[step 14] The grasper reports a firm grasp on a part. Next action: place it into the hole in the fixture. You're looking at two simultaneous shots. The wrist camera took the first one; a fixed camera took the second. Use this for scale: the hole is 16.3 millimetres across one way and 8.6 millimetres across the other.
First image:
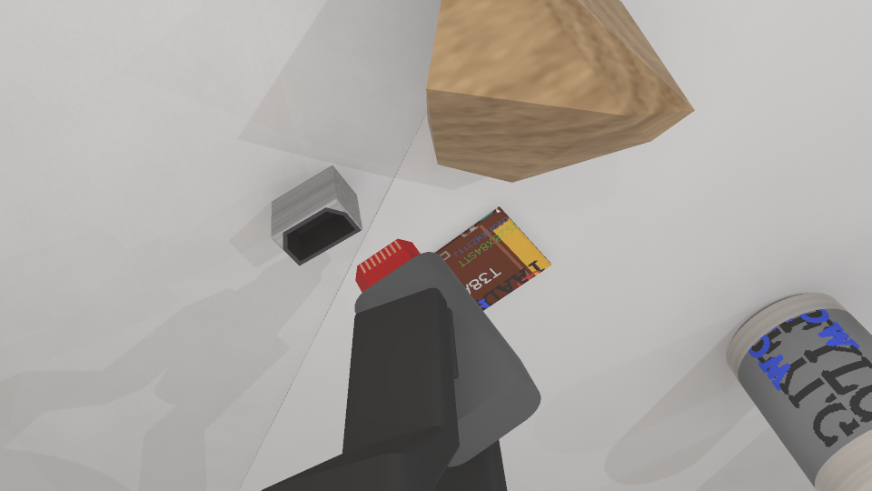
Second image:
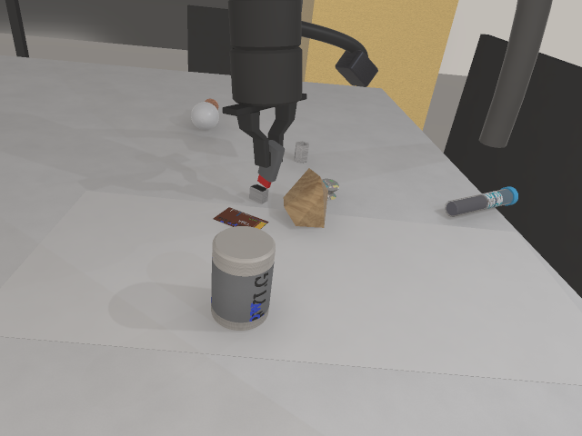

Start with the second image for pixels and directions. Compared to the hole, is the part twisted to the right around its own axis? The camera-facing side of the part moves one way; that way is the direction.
no
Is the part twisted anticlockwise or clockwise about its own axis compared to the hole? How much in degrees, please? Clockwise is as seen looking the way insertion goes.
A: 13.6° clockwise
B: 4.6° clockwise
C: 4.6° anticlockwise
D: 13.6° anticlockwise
B
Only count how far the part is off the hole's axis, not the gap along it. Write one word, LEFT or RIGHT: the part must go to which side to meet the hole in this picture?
LEFT
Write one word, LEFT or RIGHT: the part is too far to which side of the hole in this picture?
RIGHT
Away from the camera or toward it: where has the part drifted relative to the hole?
Toward it
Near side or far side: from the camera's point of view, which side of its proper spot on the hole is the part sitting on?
Near side
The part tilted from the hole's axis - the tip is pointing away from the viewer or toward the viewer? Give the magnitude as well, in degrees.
9.9° away
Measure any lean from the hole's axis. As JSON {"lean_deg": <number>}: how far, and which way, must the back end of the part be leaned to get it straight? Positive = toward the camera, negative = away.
{"lean_deg": -9.9}
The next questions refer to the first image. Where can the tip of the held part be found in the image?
(384, 262)
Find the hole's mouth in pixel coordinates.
(317, 234)
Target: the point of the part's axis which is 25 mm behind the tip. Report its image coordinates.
(427, 329)
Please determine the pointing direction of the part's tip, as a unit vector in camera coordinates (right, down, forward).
[-0.40, -0.51, 0.76]
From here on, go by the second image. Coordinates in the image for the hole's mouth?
(259, 187)
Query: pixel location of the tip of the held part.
(264, 183)
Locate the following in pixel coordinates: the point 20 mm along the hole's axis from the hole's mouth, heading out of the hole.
(260, 172)
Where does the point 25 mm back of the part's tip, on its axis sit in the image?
(269, 165)
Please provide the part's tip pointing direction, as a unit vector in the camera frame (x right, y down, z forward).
[-0.26, 0.72, 0.64]
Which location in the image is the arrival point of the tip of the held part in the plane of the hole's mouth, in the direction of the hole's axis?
(263, 193)
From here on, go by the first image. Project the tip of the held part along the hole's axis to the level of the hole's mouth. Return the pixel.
(378, 230)
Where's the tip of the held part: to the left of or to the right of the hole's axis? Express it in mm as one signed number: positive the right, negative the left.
+14.8
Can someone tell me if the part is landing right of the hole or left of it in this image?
It's landing right of it.
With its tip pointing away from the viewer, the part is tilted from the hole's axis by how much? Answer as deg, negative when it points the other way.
+4.1
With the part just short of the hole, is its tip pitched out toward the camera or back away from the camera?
Back away from the camera
